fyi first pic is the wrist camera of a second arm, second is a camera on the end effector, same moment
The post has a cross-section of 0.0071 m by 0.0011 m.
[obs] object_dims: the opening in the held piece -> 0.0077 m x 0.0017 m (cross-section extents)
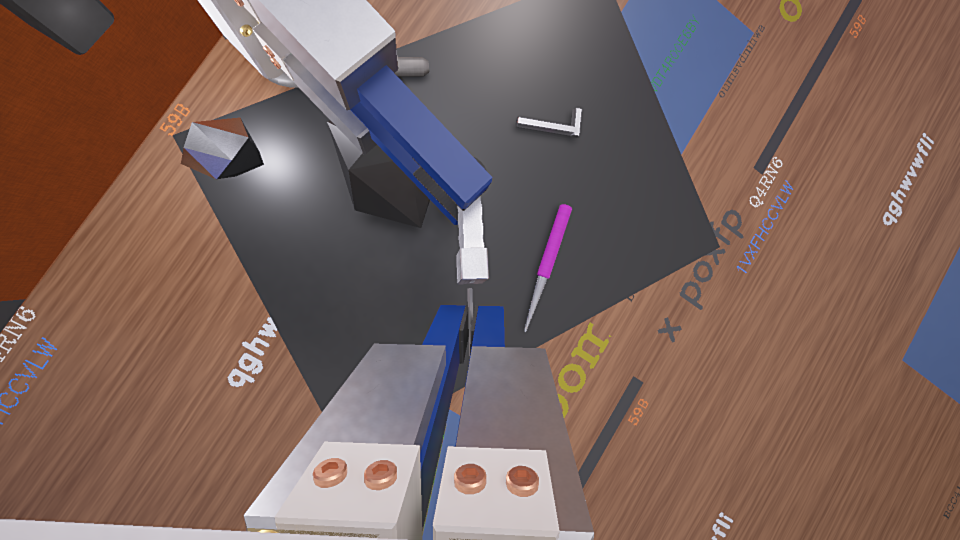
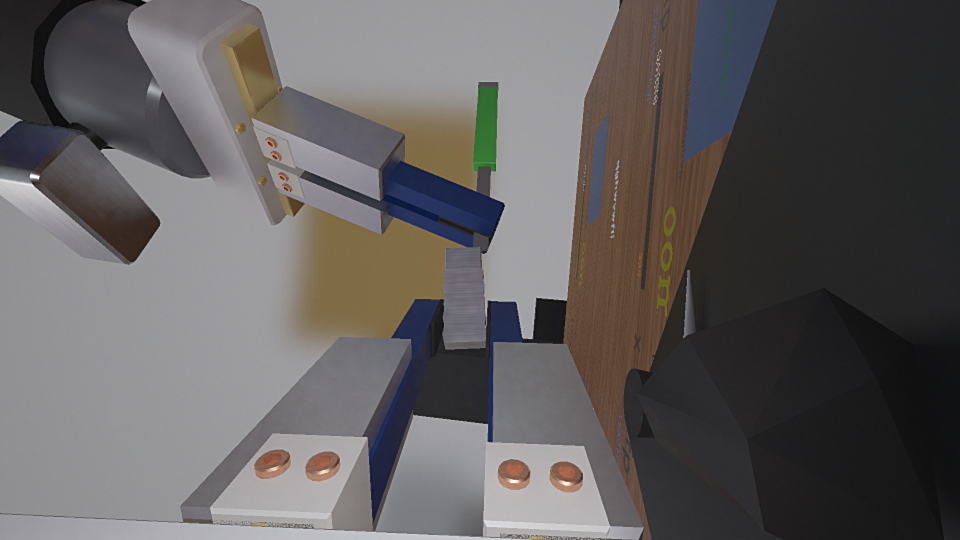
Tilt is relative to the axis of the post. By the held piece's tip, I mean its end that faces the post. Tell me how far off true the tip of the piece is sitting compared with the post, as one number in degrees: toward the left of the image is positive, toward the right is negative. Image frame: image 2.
4°
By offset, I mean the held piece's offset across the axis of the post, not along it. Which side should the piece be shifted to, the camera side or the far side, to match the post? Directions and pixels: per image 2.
The camera side, 0.7 mm.
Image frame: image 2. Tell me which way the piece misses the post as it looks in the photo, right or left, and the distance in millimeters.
Left, 7.7 millimeters
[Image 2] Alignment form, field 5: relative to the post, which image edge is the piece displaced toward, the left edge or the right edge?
Left edge
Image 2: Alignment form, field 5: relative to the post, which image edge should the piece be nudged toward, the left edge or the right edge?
Right edge
